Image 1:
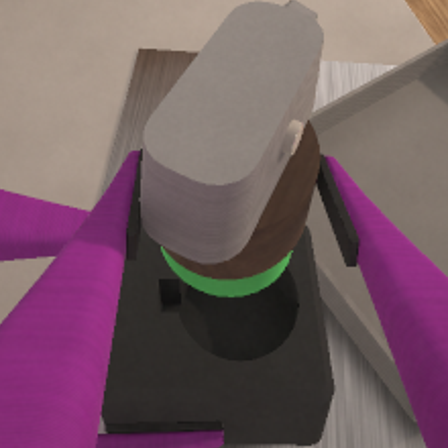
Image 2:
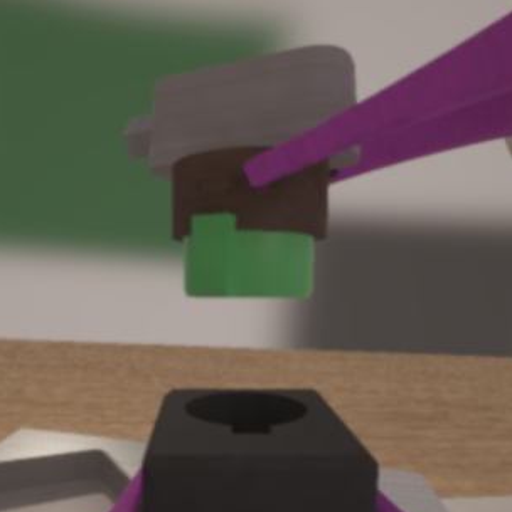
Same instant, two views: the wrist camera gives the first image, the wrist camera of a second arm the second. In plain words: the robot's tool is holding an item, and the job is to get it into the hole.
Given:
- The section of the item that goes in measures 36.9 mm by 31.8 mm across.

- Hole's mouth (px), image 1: (237, 295)
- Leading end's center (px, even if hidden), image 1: (225, 233)
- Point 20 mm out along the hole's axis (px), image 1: (238, 255)
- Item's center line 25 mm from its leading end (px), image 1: (232, 169)
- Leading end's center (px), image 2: (247, 297)
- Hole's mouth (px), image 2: (245, 407)
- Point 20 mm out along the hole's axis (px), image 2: (246, 332)
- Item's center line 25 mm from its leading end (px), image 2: (248, 195)
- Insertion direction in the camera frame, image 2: [0.00, 0.99, 0.15]
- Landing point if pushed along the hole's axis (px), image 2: (245, 410)
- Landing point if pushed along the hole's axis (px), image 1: (225, 294)

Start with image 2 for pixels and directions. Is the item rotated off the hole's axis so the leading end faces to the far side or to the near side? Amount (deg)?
3° to the near side

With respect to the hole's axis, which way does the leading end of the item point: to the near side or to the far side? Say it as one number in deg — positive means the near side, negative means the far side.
3

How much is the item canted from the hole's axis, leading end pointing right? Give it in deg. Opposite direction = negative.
0

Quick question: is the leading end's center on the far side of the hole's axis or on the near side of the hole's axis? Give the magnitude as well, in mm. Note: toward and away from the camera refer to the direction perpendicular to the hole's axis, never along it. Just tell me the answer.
3.2 mm to the near side

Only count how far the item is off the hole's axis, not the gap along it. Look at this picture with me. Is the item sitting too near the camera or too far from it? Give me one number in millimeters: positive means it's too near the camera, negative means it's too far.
+3.2 mm

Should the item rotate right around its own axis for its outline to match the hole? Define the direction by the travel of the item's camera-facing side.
Yes

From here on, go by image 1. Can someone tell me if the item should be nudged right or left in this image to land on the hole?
It should be nudged right.

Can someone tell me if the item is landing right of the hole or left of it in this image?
It's landing left of it.
